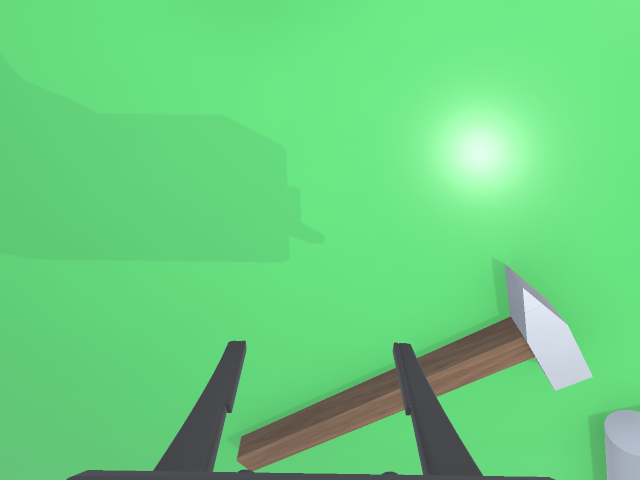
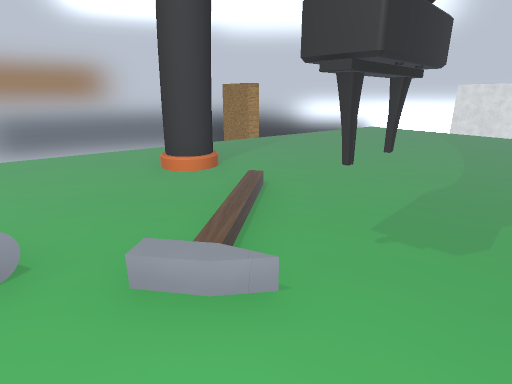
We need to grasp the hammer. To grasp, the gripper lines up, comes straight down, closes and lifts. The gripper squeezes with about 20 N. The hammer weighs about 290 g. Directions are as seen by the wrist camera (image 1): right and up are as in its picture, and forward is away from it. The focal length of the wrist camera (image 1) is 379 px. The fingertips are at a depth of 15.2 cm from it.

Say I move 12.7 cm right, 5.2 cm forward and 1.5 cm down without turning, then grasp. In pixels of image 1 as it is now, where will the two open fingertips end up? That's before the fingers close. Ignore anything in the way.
[500, 346] and [609, 347]

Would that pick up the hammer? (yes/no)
no

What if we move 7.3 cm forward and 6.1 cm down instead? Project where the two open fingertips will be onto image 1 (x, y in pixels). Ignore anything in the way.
[270, 413] and [369, 414]

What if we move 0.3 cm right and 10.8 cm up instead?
[254, 76] and [401, 78]
